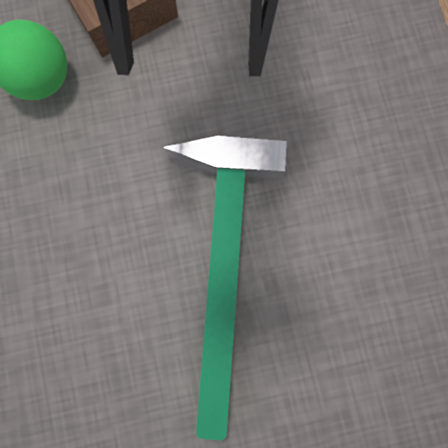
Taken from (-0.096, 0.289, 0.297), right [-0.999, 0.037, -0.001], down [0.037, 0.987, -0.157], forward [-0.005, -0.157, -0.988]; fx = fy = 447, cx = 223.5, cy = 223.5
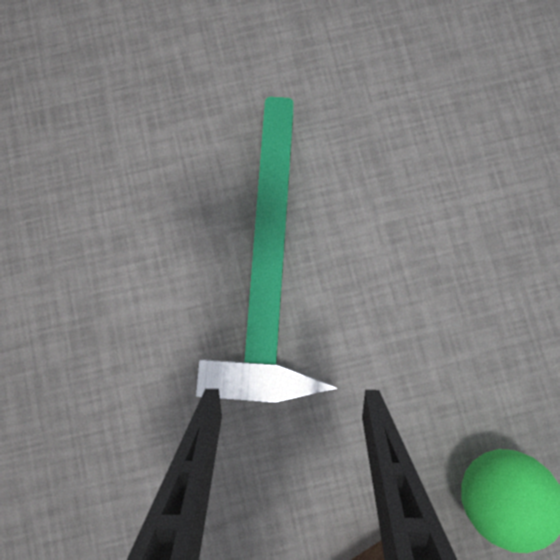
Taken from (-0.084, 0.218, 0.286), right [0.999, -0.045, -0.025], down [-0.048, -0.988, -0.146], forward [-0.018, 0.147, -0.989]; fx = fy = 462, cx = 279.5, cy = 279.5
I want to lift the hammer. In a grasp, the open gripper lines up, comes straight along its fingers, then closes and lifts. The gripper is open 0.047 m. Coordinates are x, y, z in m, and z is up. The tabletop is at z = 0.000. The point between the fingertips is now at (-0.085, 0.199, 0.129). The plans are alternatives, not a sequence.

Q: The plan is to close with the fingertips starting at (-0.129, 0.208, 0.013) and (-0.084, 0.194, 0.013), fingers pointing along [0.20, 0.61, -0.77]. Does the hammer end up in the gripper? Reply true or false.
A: false

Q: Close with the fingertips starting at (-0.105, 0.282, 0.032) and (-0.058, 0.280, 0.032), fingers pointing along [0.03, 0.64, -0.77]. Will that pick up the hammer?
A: No

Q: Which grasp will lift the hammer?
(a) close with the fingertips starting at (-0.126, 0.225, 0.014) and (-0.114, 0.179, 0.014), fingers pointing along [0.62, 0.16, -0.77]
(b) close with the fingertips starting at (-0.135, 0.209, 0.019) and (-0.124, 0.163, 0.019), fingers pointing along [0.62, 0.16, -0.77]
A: (a)

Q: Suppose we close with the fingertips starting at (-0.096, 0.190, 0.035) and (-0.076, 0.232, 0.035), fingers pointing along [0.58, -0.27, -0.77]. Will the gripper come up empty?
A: Yes.

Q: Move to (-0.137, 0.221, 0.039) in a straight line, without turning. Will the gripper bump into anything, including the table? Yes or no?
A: No

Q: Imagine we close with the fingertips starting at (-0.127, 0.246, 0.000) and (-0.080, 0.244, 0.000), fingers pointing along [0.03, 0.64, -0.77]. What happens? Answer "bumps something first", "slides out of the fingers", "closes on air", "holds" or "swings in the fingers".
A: bumps something first
